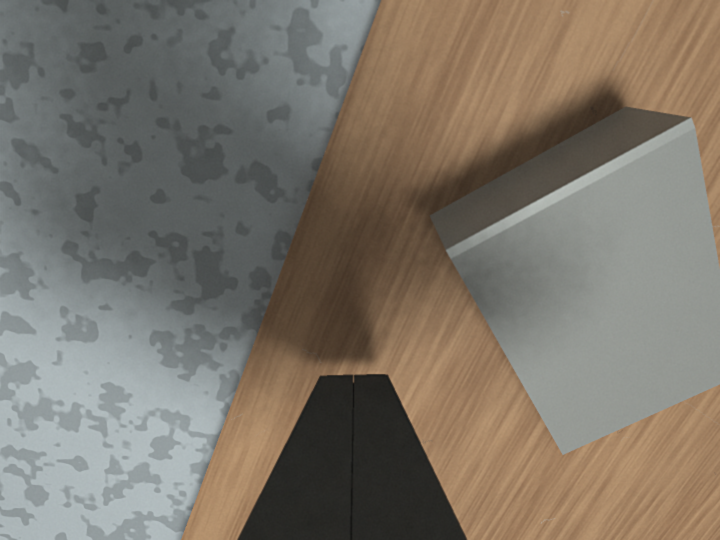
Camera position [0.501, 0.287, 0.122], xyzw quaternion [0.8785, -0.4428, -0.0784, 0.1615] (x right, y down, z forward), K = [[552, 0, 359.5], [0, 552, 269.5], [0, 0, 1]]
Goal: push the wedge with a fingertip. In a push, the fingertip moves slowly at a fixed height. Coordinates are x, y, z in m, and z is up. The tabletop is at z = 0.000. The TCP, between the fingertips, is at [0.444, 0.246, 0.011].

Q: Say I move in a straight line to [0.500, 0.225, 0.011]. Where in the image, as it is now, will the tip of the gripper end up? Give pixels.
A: [589, 250]

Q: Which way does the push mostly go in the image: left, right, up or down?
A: right

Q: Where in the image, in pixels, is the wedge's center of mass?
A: [586, 277]

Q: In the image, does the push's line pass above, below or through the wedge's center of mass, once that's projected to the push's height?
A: Above it

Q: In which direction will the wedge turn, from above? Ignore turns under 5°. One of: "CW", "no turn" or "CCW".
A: CW
